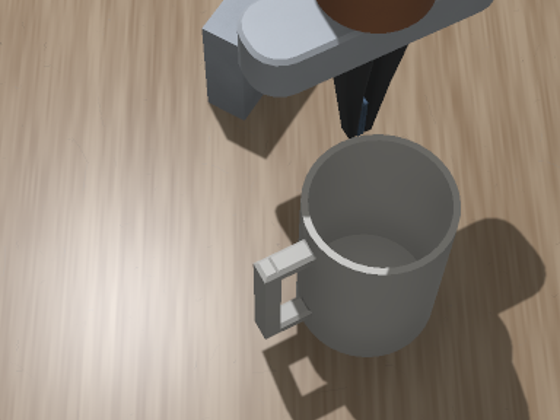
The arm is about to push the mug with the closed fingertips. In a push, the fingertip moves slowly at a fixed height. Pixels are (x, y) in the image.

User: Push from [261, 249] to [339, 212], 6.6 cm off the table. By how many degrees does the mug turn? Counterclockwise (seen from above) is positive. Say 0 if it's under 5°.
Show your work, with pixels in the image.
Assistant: In the image, it goes mostly right.
The center of mass is at [360, 261]. Projected to the push's height, it's at [363, 244].
The push's line passes above the center of mass.
Pushing right, above the center of mass, turns it clockwise.
Answer: -31
